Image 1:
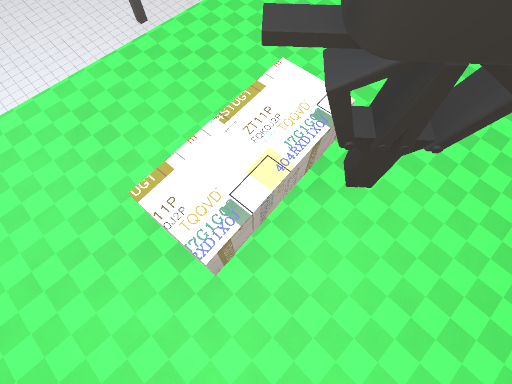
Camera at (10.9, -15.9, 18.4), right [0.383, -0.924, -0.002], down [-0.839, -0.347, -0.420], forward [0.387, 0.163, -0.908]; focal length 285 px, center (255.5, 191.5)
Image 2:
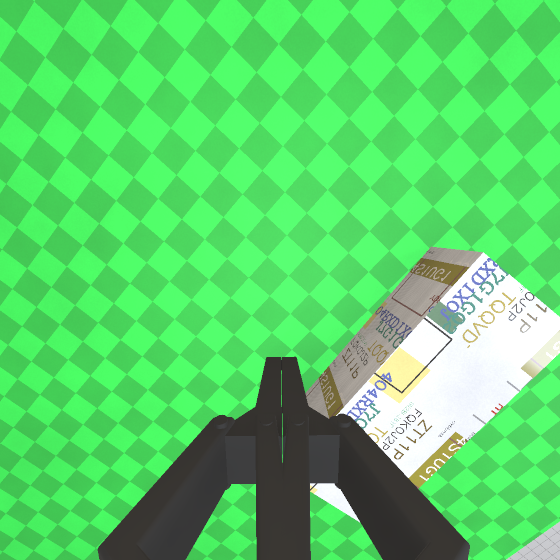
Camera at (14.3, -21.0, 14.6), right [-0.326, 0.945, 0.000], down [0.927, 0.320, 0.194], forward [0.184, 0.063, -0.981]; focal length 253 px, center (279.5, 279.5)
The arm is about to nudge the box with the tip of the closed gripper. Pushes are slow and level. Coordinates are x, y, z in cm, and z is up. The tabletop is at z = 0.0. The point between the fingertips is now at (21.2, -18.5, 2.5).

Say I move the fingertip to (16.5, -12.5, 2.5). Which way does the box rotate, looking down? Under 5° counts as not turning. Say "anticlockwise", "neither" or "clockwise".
clockwise
